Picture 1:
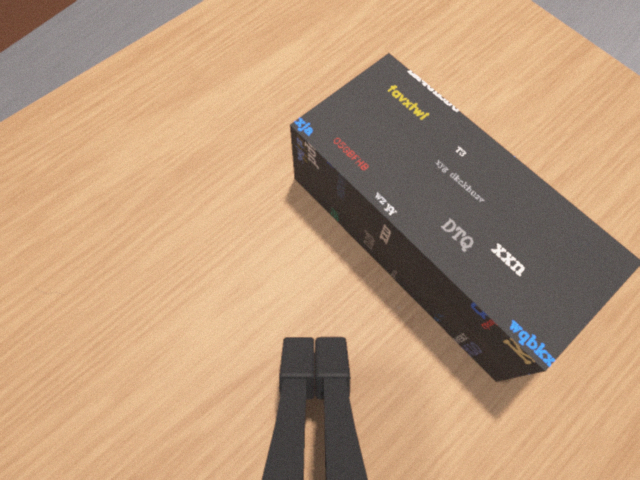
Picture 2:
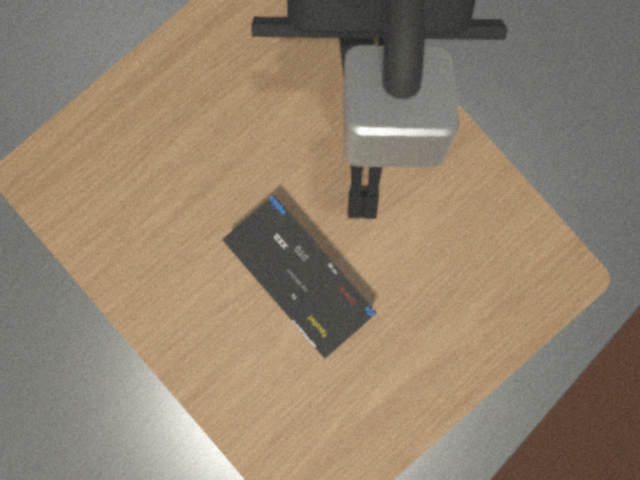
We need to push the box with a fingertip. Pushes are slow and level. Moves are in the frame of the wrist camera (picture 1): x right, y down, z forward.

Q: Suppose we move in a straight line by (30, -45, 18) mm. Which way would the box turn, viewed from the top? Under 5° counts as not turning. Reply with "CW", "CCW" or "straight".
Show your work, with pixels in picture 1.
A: The push goes from (314, 347) to (401, 203).
In picture 1, it goes mostly up.
The center of mass is at (441, 213). Projected to the push's height, it's at (433, 226).
The push's line passes left of the center of mass.
Pushing up, left of the center of mass, turns it clockwise.
Answer: CW

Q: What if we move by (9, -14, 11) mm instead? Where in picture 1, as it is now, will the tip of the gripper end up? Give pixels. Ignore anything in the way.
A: (342, 298)

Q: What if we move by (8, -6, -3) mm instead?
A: (341, 331)

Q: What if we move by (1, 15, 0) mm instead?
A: (316, 397)
